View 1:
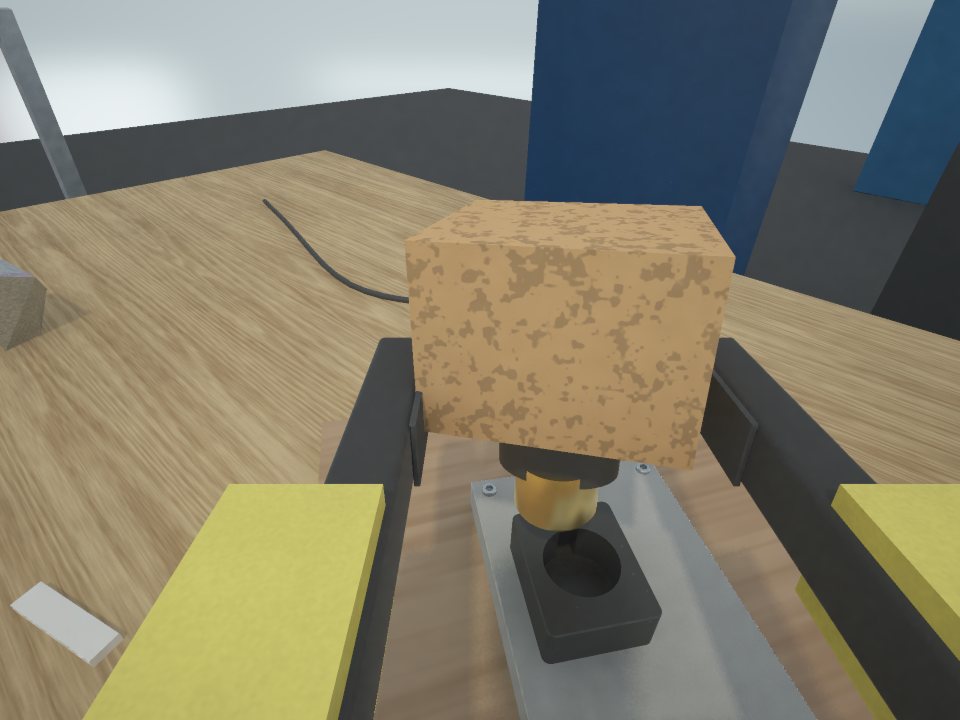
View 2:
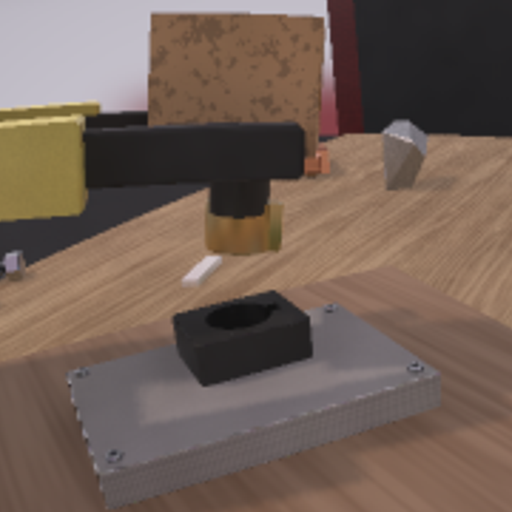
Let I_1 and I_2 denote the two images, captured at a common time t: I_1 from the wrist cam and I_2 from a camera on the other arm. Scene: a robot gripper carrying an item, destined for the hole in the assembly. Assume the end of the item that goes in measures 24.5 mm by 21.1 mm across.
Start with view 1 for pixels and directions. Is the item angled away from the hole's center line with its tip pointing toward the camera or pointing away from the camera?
Toward

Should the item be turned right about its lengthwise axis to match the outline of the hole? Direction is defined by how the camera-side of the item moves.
Yes

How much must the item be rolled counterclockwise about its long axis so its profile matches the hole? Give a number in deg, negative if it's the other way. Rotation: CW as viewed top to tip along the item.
27

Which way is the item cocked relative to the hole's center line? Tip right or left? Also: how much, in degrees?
Right, 5 degrees
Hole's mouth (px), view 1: [581, 560]
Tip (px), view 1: [554, 503]
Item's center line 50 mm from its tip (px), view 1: [566, 323]
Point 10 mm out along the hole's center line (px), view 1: [586, 537]
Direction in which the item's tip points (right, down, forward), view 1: [0.01, 0.90, 0.43]
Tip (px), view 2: [237, 248]
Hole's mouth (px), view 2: [238, 315]
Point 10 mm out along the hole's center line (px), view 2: [234, 286]
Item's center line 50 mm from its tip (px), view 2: [243, 91]
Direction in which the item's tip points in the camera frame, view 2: [-0.05, 0.92, 0.39]
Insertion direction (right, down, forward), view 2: [0.10, 0.89, 0.45]
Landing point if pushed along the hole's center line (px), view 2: [244, 304]
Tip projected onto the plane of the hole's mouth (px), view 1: [547, 549]

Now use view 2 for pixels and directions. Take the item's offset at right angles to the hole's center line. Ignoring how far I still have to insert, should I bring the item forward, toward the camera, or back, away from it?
I should bring it forward.

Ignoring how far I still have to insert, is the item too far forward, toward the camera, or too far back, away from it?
It's too far back.

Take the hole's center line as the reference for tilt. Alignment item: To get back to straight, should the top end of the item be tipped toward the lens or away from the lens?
The top end should be tipped 3° toward the lens.

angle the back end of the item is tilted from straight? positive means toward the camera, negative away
-3°
